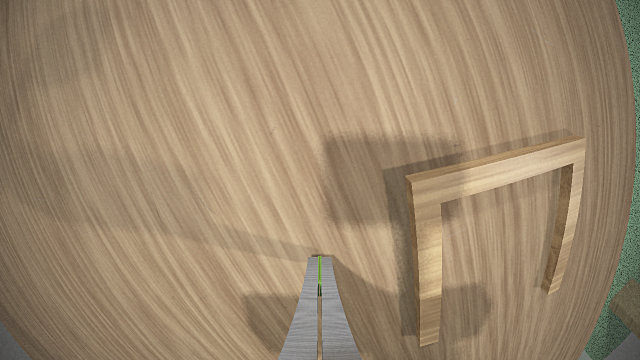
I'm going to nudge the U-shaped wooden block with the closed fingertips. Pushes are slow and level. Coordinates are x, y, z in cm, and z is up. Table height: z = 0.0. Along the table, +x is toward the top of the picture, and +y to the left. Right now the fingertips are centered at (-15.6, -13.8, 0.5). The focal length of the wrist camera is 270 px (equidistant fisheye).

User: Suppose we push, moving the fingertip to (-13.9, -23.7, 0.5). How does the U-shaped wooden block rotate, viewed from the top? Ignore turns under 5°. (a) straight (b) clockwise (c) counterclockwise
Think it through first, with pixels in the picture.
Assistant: The push goes from (319, 262) to (481, 229).
In the picture, it goes mostly right.
The center of mass is at (510, 227).
The push's line passes through the center of mass.
Pushing right, through the center of mass, slides it with almost no turn.
Answer: a

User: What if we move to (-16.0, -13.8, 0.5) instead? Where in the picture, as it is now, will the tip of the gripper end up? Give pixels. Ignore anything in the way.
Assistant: (319, 267)

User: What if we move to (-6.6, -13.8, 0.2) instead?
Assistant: (319, 96)

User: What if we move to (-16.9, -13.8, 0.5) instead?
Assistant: (319, 279)
